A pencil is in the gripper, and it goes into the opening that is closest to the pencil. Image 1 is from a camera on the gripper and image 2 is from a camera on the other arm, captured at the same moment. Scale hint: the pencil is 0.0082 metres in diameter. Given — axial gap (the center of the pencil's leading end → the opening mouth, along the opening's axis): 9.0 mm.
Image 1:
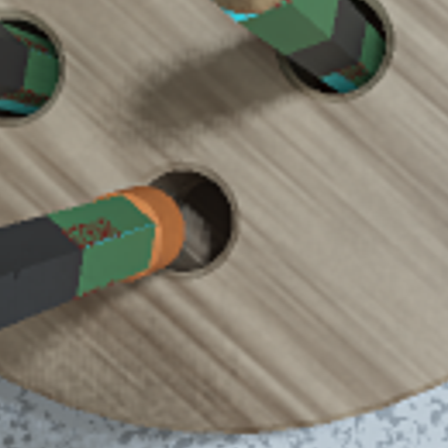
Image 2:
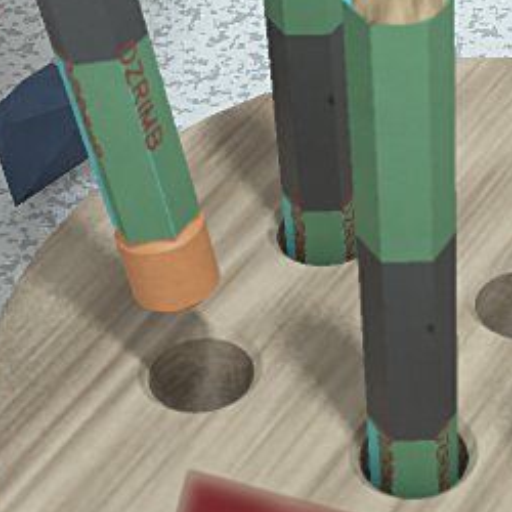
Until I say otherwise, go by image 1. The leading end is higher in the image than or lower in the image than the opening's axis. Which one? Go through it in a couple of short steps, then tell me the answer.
Leading end at [146, 228], opening at [180, 221]
Gap along the axis ≈ 9.0 mm
Pushed straight in, it lands at [166, 228]
Its miss has a component of 7.8 px toward the bottom of the picture
Scale that way ≈ 10.0 px/mm
Offset = 7.8 / 10.0 = 0.8 mm
Final answer: lower
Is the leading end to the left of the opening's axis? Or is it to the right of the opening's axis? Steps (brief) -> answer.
Leading end at [146, 228], opening at [180, 221]
Gap along the axis ≈ 9.0 mm
Pushed straight in, it lands at [166, 228]
Its miss has a component of 14.0 px to the left
Scale that way ≈ 9.84 px/mm
Offset = 14.0 / 9.84 = 1.4 mm
Final answer: left
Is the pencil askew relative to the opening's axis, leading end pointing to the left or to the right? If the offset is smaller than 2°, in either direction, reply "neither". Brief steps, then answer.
Leading end at [146, 228]
30 mm back along its center line: [24, 269]
If it were straight, that would be at [57, 224]
The difference has a component of 34.6 px to the left
At about 12.45 px/mm, that's 34.6 / 12.45 = 2.8 mm
Its rear end leans asin(2.8 / 30) = 5° that way, so its leading end points to the right
Final answer: right
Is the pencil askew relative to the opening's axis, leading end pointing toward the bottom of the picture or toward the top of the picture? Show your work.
Leading end at [146, 228]
30 mm back along its center line: [24, 269]
If it were straight, that would be at [57, 224]
The difference has a component of 44.5 px toward the bottom of the picture
At about 12.75 px/mm, that's 44.5 / 12.75 = 3.5 mm
Its rear end leans asin(3.5 / 30) = 7° that way, so its leading end points toward the top of the picture
Final answer: up
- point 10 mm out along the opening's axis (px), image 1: [158, 219]
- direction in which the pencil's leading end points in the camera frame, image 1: [0.19, -0.13, 0.97]
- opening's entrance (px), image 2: [200, 368]
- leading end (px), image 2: [179, 291]
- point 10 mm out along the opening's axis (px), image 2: [188, 291]
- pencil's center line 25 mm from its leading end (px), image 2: [106, 60]
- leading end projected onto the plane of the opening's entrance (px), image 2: [190, 359]
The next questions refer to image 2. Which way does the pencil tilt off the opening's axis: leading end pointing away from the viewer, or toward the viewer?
toward
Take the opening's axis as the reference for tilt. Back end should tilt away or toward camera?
toward
